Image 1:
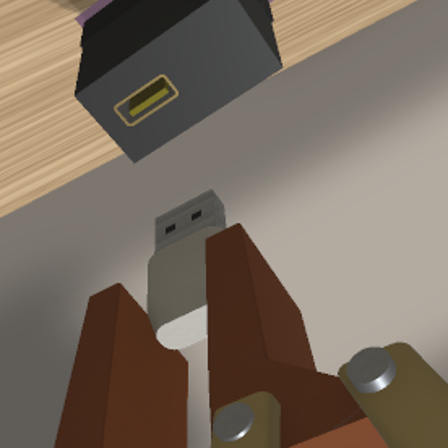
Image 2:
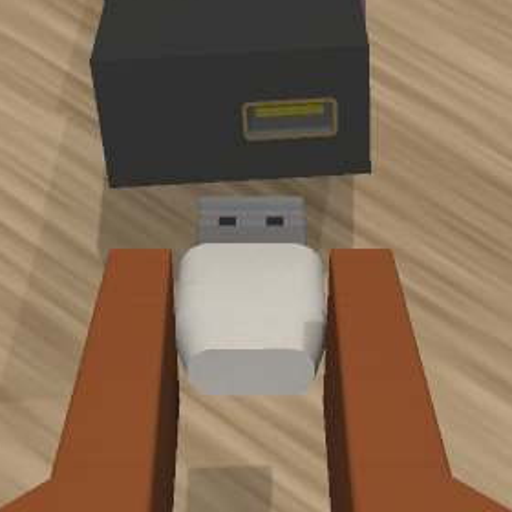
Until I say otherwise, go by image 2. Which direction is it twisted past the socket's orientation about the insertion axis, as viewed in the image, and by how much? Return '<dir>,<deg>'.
clockwise,4
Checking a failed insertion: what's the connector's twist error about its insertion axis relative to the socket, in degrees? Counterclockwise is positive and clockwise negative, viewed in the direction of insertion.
-4°
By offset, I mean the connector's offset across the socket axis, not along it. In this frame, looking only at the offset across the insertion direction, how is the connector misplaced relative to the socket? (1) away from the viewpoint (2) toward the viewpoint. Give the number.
2
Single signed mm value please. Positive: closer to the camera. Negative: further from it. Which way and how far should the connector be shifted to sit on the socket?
-6.8
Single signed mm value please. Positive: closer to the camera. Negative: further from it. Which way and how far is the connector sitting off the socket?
6.8
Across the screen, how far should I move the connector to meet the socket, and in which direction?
5.3 mm to the right
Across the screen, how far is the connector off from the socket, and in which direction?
5.3 mm to the left
